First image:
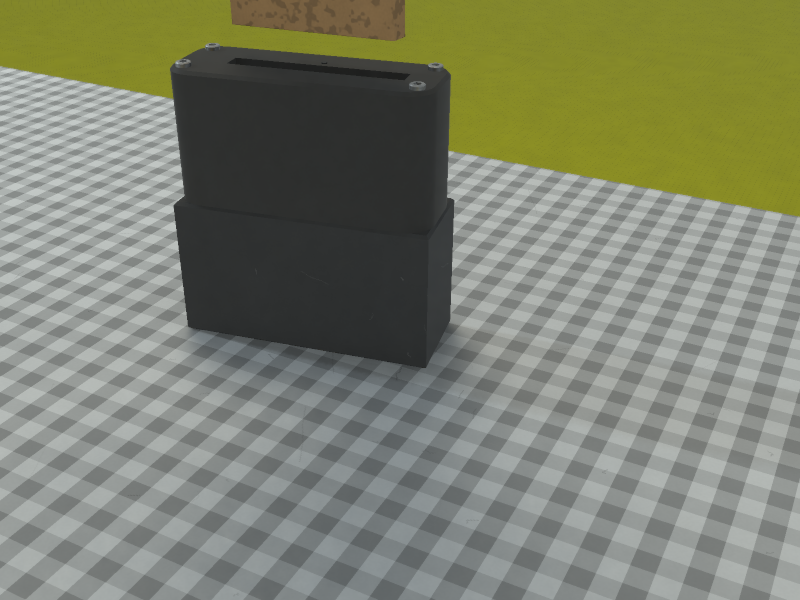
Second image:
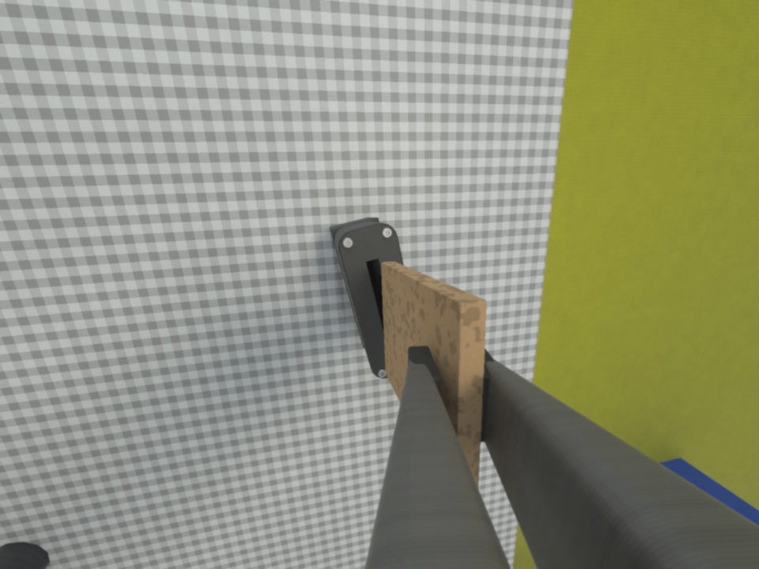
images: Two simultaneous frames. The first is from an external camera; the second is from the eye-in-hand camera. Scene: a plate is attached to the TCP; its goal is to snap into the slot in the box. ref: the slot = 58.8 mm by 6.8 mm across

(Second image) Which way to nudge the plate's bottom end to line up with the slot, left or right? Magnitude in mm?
0.0 mm
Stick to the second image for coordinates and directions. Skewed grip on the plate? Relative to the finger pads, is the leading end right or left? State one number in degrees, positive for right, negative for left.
-12
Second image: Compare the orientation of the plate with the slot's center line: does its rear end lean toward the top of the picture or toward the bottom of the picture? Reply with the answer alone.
Up
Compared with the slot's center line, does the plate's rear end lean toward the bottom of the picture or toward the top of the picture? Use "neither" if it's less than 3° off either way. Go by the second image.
neither
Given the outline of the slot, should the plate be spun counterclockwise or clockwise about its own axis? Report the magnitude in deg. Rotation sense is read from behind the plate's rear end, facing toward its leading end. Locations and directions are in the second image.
11° counterclockwise
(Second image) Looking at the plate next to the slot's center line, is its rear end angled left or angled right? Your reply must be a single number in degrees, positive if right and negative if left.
2
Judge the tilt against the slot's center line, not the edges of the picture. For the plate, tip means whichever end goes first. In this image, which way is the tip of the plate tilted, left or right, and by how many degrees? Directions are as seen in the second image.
Left, 2 degrees
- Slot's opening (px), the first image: (317, 68)
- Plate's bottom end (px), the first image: (315, 30)
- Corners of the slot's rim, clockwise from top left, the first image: (226, 63), (235, 57), (410, 74), (404, 80)
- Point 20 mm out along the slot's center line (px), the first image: (314, 3)
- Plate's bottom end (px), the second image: (389, 319)
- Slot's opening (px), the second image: (384, 311)
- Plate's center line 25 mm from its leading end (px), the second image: (404, 338)
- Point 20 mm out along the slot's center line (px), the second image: (393, 325)
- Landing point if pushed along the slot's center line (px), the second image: (384, 311)
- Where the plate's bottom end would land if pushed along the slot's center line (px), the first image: (317, 68)
